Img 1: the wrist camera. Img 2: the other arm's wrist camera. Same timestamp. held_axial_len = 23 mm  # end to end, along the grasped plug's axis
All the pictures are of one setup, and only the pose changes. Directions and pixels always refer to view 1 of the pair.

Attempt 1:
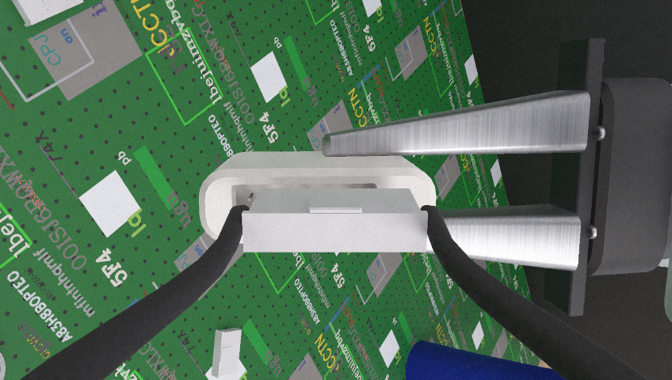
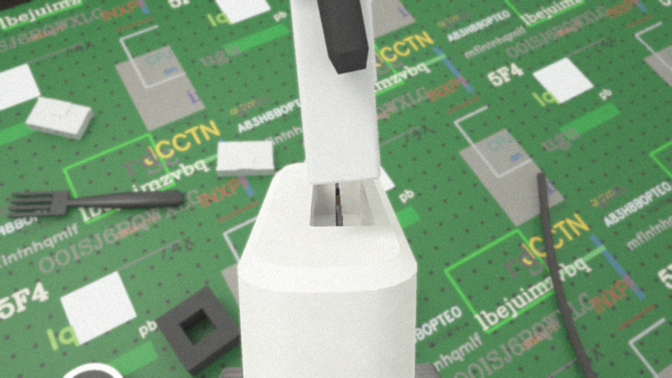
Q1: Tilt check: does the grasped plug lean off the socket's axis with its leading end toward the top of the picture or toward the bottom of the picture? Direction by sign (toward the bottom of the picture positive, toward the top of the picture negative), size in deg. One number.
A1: -4
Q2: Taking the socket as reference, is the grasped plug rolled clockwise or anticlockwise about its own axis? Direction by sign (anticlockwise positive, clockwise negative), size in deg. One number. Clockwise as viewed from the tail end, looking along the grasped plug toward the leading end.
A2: 0
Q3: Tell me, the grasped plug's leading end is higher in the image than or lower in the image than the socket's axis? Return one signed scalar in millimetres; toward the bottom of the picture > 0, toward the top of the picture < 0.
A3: -0.2
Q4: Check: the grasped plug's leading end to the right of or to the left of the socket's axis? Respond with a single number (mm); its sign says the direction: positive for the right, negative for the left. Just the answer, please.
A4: 8.0
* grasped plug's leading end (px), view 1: [335, 203]
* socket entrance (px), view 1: [304, 199]
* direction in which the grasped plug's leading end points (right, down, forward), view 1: [0.00, -0.25, 0.97]

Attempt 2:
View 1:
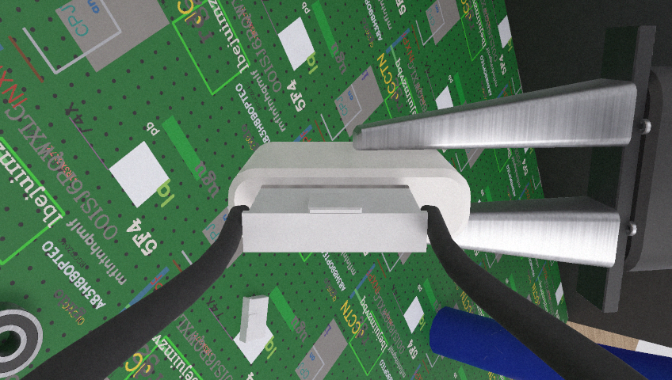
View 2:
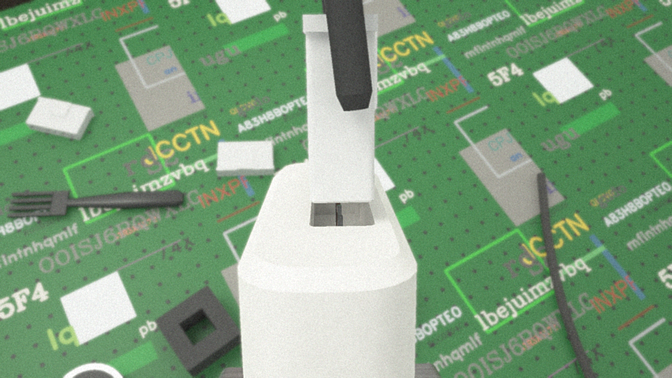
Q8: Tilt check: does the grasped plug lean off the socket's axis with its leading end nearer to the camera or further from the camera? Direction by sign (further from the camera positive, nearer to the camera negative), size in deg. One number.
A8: 0
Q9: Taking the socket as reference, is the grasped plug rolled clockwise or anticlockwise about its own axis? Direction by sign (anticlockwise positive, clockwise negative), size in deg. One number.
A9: 0
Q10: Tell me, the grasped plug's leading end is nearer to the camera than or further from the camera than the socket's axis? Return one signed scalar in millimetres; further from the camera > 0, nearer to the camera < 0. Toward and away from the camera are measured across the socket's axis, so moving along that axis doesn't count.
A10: 0.0
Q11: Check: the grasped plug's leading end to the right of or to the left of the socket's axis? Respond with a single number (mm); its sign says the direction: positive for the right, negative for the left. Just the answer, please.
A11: 0.0
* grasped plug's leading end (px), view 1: [335, 203]
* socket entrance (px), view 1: [335, 200]
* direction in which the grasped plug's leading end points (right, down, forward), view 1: [0.00, -0.25, 0.97]
